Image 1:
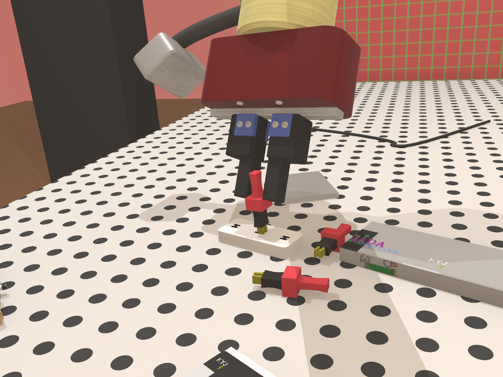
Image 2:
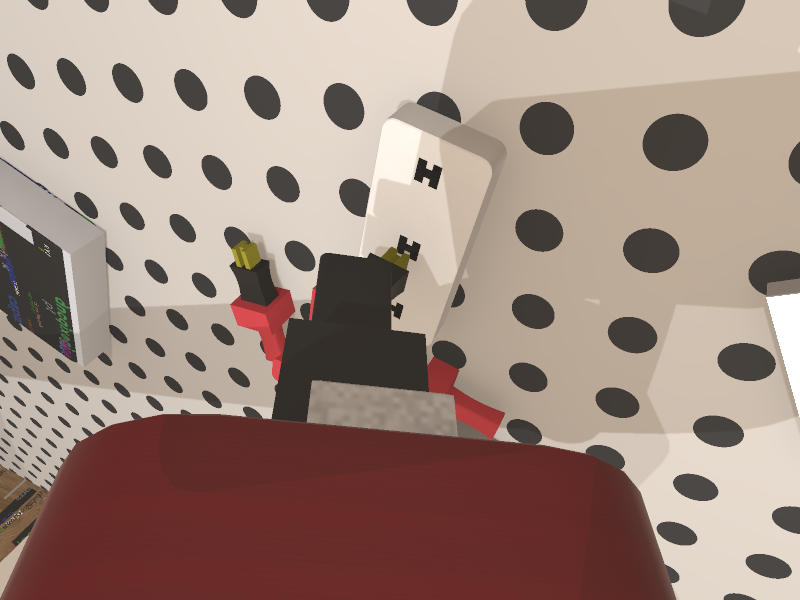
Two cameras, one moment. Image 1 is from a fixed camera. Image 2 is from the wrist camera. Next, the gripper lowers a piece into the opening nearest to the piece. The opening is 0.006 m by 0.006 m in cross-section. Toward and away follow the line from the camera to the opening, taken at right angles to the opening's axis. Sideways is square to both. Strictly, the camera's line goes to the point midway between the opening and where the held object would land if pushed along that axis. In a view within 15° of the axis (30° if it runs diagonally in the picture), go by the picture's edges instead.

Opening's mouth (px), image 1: (259, 231)
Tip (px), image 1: (262, 232)
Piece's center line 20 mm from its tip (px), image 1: (259, 208)
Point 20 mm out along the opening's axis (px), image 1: (257, 207)
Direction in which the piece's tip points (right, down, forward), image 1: [0.12, 0.94, 0.32]
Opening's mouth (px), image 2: (408, 248)
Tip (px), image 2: (399, 258)
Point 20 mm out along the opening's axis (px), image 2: (370, 293)
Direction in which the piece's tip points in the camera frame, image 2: [0.45, -0.55, 0.70]
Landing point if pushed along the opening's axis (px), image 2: (400, 257)
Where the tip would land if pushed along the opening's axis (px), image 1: (262, 233)

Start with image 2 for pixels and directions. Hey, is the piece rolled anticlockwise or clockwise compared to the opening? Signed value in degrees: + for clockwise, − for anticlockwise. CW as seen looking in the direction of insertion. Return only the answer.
-2

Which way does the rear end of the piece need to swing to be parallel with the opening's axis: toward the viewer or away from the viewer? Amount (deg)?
3 degrees away

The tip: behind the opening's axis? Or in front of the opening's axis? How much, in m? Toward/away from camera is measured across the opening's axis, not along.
0.0043 m behind

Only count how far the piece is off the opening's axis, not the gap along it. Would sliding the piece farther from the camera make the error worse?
Yes

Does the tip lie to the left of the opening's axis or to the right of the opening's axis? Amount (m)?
0.0000 m
